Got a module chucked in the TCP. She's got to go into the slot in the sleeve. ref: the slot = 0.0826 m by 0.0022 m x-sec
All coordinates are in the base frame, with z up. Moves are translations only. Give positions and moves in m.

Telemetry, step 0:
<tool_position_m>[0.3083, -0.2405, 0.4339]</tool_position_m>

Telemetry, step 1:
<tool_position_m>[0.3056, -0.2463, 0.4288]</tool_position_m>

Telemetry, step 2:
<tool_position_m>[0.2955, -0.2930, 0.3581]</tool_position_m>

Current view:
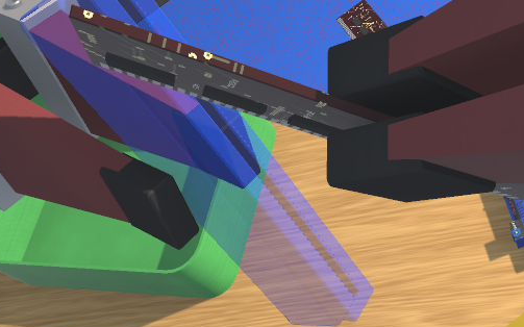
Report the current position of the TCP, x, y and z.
[0.2955, -0.2930, 0.3581]

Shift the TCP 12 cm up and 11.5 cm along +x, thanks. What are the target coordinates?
[0.4105, -0.2930, 0.4781]

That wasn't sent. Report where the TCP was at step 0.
[0.3083, -0.2405, 0.4339]
